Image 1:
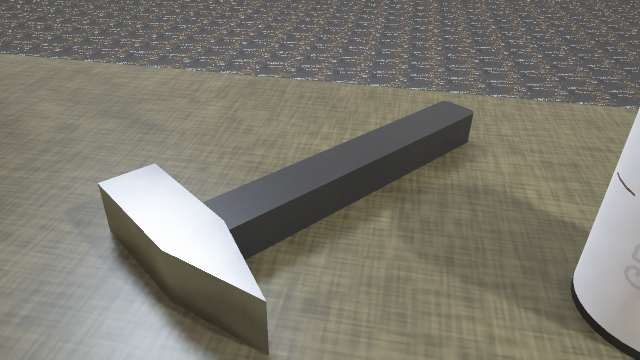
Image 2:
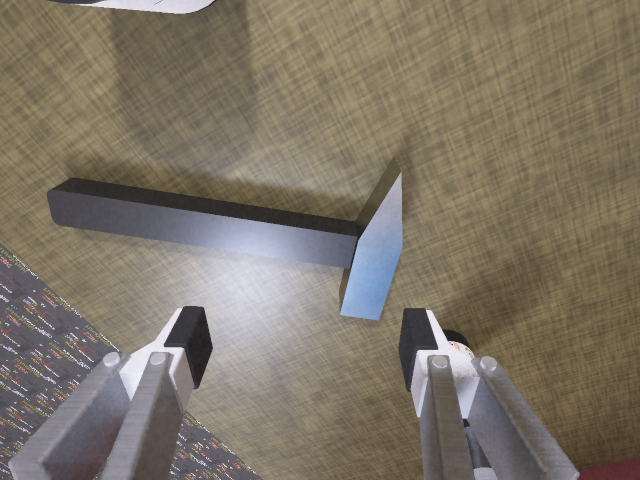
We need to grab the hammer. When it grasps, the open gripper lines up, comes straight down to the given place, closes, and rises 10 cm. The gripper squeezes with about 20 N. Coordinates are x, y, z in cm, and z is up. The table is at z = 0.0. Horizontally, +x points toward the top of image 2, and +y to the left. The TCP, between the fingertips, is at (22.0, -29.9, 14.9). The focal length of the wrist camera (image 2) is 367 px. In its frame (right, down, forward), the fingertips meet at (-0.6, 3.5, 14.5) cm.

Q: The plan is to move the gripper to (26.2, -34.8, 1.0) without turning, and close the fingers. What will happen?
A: The fingers miss it, and close on air.

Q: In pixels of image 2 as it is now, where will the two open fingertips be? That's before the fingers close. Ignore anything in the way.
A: (330, 135) and (446, 134)
